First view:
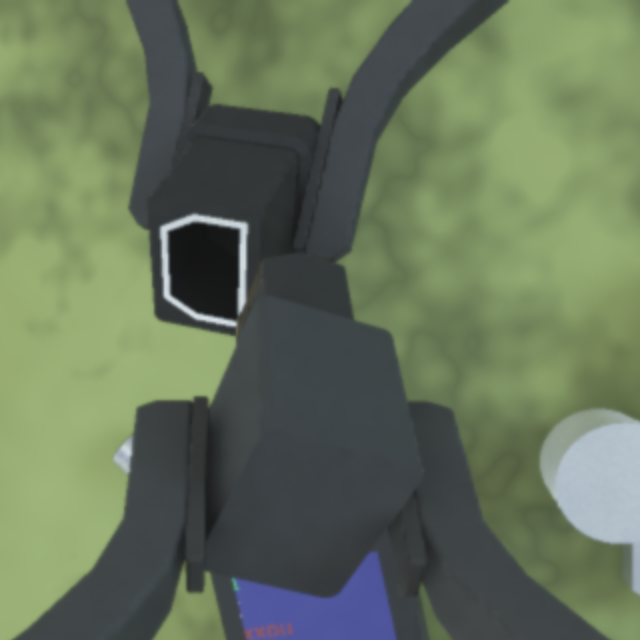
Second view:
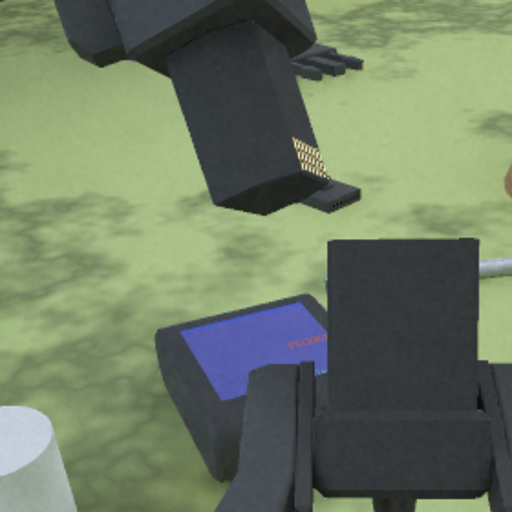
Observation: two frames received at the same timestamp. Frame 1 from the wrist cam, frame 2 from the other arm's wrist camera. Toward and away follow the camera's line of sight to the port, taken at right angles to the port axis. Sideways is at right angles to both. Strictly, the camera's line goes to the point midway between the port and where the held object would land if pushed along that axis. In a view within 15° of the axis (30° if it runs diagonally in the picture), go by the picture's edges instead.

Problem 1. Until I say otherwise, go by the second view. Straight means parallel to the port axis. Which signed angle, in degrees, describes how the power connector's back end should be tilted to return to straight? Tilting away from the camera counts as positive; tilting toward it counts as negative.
+1.9°
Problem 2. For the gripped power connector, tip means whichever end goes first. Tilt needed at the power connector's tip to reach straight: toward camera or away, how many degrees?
Toward, 1.9°
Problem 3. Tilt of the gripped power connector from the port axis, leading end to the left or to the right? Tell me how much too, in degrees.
18.4° right
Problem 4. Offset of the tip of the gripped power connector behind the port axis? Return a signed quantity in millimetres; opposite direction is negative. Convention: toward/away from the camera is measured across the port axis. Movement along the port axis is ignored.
-2
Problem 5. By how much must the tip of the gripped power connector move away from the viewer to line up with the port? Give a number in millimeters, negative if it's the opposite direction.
+2
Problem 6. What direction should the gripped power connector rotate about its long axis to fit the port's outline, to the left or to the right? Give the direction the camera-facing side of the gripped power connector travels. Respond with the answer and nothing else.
right
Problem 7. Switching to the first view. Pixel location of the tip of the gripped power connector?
(285, 301)
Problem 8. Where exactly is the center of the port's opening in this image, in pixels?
(203, 270)
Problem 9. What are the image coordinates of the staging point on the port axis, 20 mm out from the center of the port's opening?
(148, 356)
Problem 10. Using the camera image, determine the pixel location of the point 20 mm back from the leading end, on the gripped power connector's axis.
(293, 402)
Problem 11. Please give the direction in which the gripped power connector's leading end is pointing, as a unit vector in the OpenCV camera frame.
[0.04, -0.71, 0.71]
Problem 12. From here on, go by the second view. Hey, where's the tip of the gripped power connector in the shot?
(278, 195)
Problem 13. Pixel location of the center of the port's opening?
(395, 255)
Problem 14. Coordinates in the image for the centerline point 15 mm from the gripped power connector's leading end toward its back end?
(235, 66)
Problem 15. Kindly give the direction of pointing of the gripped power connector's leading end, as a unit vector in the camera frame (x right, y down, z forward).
[0.32, 0.94, 0.07]
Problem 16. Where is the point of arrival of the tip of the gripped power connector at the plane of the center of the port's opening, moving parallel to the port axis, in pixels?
(278, 253)
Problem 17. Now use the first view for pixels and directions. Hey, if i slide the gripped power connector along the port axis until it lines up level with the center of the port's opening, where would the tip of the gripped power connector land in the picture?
(298, 274)
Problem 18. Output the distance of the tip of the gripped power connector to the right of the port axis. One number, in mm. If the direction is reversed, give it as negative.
+11
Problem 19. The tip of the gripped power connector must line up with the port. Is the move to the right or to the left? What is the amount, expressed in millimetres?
11 mm left
